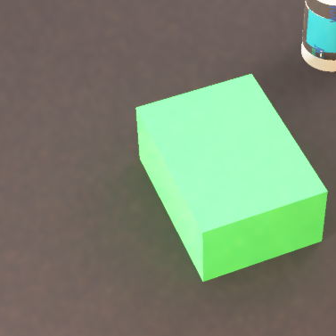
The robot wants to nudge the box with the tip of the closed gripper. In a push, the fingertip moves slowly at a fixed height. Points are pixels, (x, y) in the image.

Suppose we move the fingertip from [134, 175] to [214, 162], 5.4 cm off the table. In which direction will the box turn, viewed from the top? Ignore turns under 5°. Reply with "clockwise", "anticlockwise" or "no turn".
no turn
